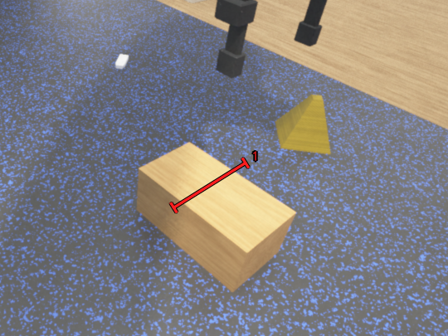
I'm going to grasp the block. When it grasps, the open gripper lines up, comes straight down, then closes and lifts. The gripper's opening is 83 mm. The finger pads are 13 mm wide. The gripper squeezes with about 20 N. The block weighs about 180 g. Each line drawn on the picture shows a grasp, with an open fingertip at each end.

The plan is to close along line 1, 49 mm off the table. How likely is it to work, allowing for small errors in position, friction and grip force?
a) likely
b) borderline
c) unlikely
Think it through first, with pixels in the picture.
Open fingertips: [173, 207] and [245, 162]
Way in: clear.
Between the pads: nothing. They close 2 mm short of it.
Answer: c
